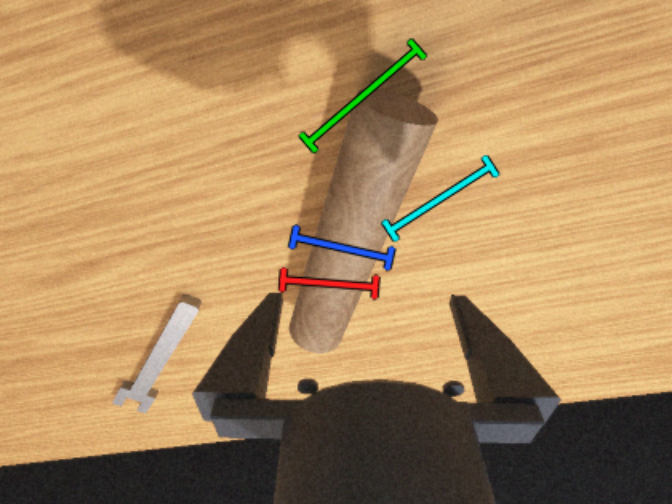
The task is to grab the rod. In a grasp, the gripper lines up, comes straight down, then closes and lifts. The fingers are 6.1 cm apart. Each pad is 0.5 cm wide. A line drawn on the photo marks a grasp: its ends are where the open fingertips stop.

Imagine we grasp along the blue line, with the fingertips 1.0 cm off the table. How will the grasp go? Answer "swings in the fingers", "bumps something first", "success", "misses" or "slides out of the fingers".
success
